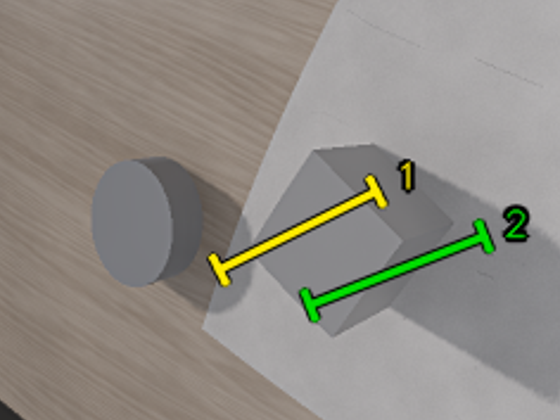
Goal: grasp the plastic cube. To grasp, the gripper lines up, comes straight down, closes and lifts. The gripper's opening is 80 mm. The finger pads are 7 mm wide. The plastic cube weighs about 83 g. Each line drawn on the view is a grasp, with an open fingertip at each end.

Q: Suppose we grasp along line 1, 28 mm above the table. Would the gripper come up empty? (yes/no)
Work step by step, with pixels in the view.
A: Open fingertips: (219, 269) and (376, 191)
Way in: a finger hits the plastic cube at (349, 186).
Answer: yes
